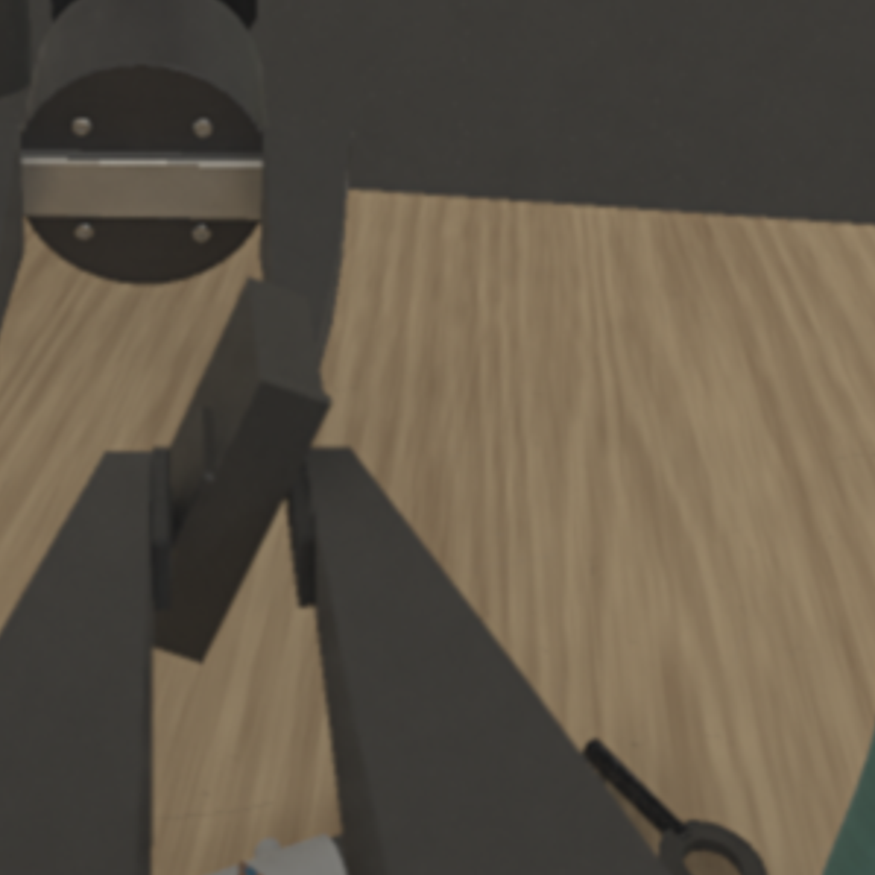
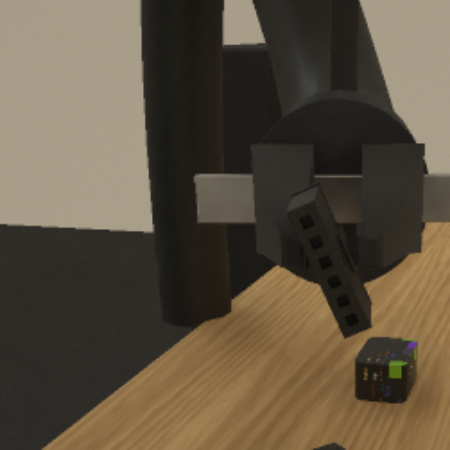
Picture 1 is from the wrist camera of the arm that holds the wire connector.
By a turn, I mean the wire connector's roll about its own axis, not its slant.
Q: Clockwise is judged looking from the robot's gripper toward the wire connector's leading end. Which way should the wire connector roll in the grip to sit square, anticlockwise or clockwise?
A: Anticlockwise
